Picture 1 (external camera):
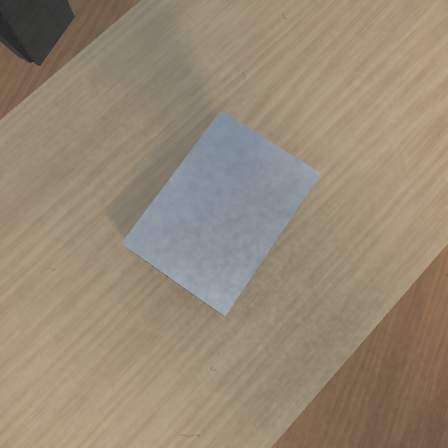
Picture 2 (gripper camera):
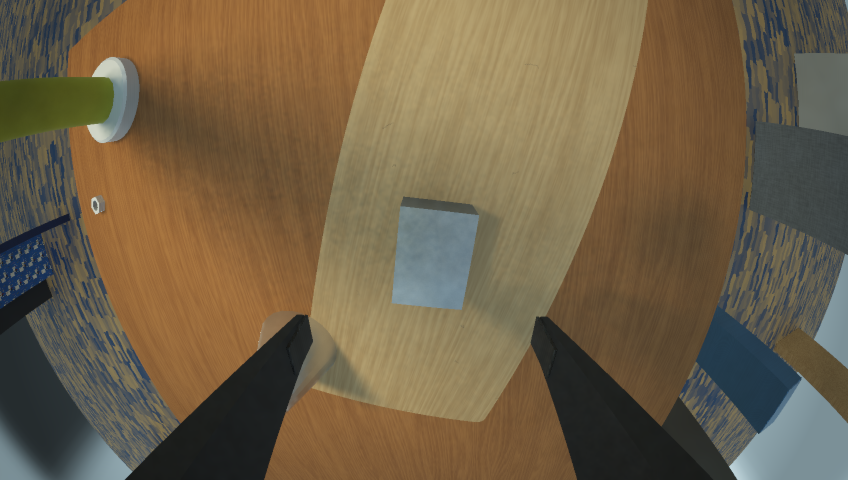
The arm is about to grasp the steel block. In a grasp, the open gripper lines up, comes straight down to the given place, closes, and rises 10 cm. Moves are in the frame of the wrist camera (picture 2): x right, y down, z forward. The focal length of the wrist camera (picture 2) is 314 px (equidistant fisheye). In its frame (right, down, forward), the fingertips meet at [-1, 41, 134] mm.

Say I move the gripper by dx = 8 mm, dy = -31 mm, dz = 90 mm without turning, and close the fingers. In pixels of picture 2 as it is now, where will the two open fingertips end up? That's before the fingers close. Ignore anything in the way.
[363, 253] and [503, 254]

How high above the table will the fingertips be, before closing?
22 mm

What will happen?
It's held firmly, and lifts cleanly.

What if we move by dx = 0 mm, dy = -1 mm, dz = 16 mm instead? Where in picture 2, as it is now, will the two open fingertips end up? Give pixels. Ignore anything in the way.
[320, 318] and [521, 320]

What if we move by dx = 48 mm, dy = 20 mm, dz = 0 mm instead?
[416, 372] and [613, 357]

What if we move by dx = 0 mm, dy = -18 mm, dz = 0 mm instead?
[308, 288] and [535, 290]

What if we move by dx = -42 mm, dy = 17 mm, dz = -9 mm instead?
[230, 357] and [443, 375]

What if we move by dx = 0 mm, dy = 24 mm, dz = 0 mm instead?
[314, 375] and [529, 376]

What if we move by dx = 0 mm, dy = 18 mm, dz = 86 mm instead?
[352, 320] and [492, 321]

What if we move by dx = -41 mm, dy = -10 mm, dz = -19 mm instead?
[212, 308] and [447, 322]

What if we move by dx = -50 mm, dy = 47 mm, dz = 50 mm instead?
[272, 368] and [423, 380]
